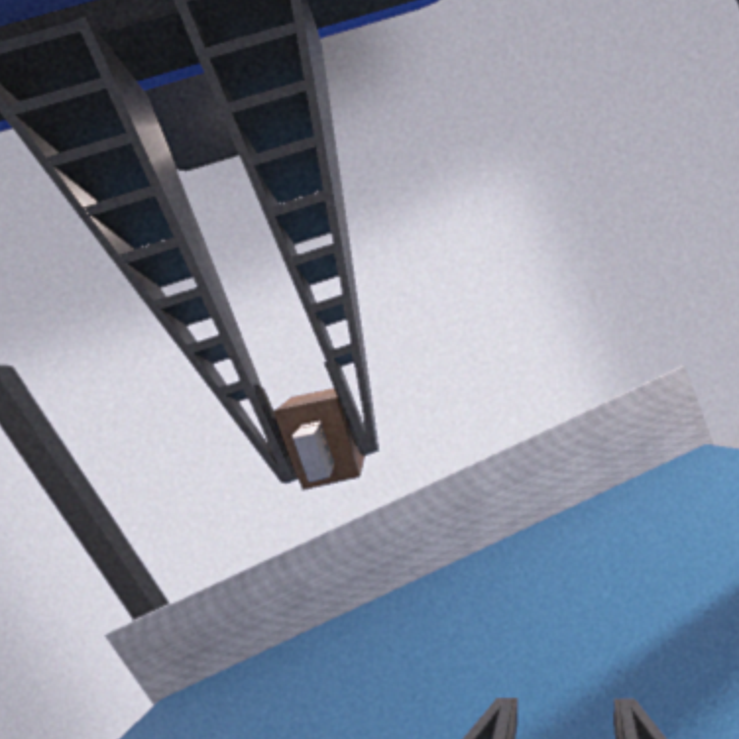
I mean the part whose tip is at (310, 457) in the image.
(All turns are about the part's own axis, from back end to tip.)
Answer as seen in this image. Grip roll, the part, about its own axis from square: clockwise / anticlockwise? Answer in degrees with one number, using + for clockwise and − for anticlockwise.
+7

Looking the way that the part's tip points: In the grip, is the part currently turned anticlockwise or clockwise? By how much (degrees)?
Anticlockwise, 7°
